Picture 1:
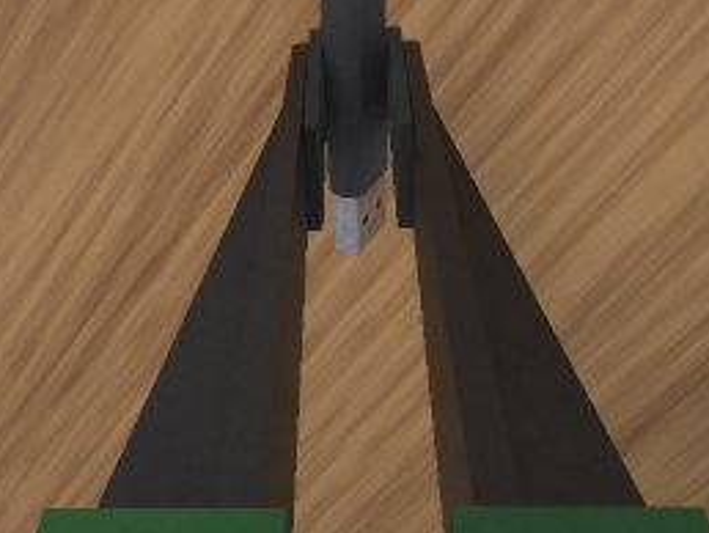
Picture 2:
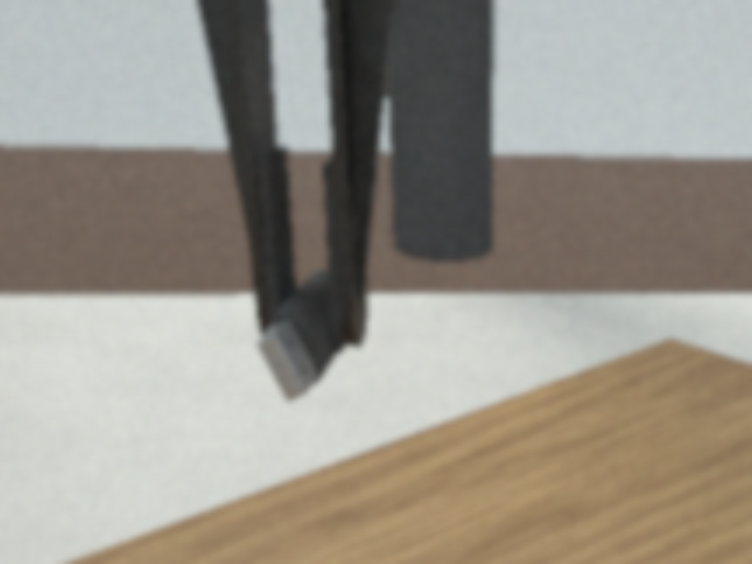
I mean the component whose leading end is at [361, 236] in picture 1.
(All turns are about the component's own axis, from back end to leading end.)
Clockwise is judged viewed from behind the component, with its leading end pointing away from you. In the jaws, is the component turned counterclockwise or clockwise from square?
clockwise
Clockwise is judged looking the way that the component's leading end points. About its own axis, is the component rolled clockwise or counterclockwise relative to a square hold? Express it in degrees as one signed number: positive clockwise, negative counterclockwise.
26
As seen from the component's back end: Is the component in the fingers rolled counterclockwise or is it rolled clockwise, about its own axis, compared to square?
clockwise
